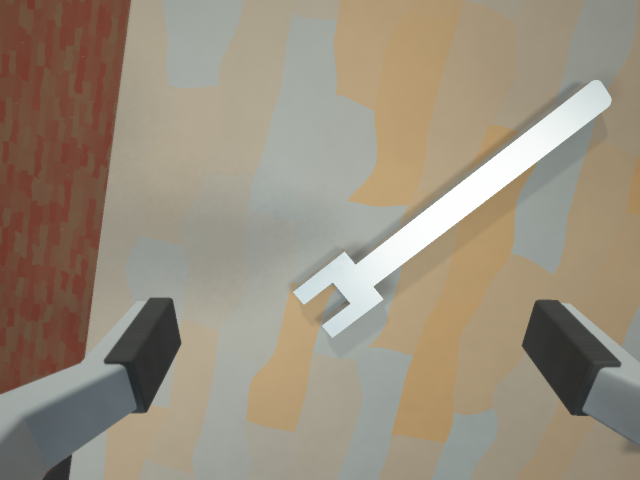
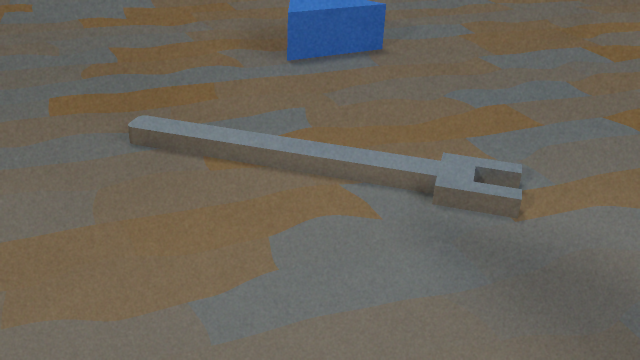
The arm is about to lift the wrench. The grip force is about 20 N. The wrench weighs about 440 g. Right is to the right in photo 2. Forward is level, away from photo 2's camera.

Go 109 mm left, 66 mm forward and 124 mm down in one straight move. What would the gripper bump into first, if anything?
Nothing
